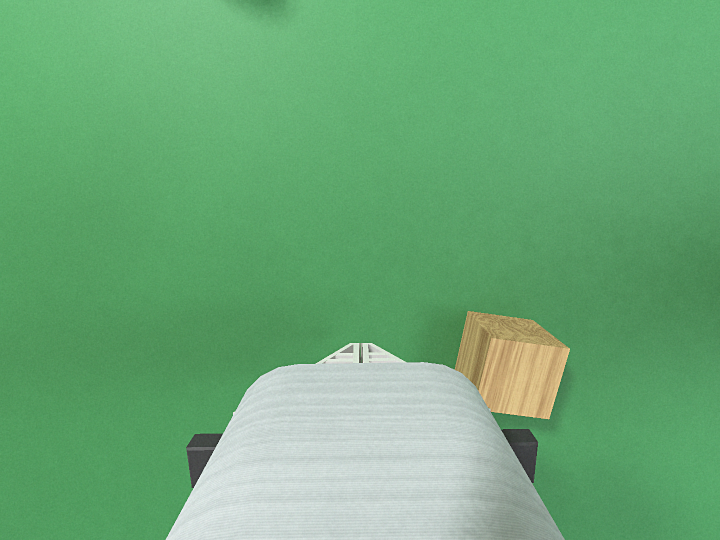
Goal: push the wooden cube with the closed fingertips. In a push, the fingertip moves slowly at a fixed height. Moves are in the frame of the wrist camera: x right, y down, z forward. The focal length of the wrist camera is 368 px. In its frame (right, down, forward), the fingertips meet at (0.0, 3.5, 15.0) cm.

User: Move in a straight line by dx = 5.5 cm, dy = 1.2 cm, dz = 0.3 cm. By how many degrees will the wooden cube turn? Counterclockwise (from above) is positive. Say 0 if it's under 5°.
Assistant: 12
